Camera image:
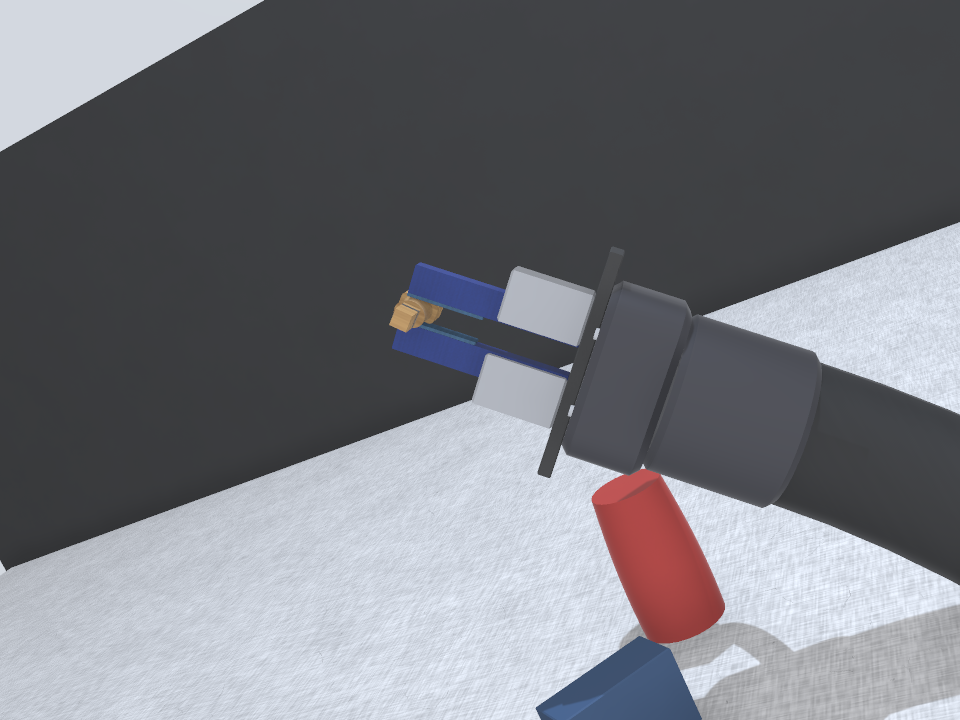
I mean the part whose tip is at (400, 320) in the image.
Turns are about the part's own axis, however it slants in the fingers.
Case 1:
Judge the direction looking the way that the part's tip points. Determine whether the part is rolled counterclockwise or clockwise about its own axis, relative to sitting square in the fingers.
Counterclockwise
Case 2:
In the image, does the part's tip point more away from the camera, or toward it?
Toward
